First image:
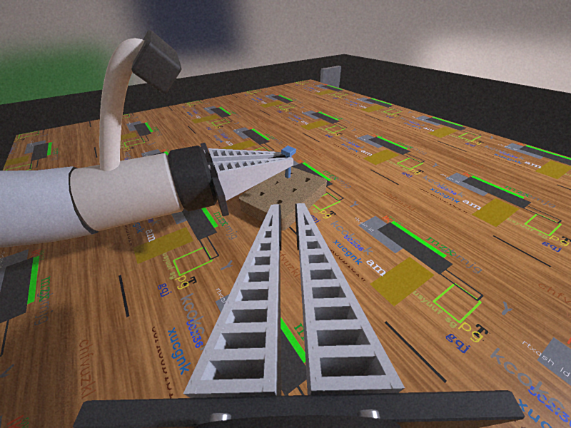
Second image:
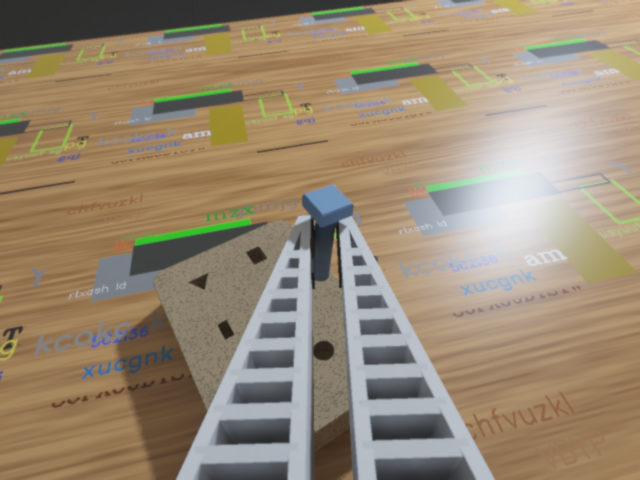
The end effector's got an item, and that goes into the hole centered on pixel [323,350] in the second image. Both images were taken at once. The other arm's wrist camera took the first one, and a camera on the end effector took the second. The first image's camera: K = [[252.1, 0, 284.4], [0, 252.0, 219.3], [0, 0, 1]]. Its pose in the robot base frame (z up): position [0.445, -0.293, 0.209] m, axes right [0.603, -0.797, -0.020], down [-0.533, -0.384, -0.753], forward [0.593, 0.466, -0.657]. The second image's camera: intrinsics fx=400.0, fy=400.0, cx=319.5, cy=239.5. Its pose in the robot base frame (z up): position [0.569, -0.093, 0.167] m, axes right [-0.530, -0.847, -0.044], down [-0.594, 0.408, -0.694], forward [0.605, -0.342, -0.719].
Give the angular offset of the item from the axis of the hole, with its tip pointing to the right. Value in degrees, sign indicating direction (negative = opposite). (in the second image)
-6

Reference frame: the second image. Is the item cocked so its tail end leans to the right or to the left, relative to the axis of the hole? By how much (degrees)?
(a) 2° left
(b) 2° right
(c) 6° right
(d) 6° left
c

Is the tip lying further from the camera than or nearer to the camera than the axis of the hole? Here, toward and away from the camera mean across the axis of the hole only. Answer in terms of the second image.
further

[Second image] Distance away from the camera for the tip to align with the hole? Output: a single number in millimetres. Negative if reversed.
-12

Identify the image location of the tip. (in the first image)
[287, 176]

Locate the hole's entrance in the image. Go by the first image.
[278, 201]

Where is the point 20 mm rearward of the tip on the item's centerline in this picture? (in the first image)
[288, 162]

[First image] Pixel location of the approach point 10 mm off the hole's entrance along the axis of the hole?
[278, 195]

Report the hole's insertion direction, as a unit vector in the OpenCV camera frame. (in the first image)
[0.02, 0.75, 0.66]

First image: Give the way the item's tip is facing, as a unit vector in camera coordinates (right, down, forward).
[-0.02, 0.68, 0.73]

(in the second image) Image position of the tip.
[320, 275]

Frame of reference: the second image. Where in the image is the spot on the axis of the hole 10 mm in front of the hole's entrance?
[322, 337]

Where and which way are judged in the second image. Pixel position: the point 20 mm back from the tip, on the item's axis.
[324, 238]

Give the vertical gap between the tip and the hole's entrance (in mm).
33 mm

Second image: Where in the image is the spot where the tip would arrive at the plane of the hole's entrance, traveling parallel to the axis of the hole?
[323, 324]

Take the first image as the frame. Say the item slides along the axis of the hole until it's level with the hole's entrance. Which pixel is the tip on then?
[288, 199]

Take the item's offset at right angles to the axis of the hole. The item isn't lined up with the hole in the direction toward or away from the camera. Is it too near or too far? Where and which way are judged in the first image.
Too far

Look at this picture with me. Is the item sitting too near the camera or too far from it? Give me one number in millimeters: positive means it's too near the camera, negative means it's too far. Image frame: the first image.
-4 mm
